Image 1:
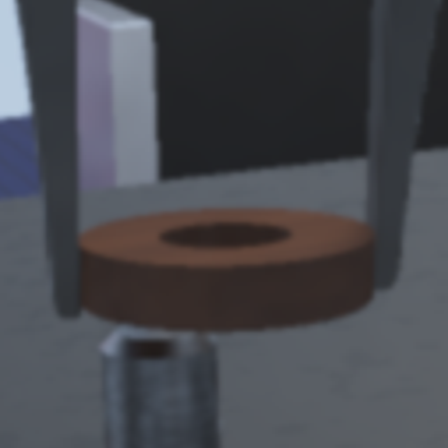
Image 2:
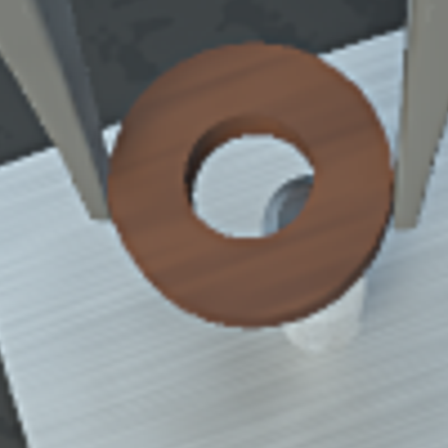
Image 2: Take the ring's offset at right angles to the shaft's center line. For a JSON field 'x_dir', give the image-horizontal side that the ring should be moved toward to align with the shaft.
right
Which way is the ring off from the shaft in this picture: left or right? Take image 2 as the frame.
left
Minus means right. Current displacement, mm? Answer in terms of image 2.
7.3 mm
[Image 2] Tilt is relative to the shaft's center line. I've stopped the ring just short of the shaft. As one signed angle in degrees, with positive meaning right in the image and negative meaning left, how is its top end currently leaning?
-2.0°
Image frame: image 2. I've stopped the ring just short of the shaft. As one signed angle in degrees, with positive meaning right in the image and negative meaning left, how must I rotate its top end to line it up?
2.0°
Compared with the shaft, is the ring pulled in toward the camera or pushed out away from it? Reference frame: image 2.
Pushed out
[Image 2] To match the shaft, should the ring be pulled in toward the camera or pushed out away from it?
Pulled in
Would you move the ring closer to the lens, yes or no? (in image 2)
Yes
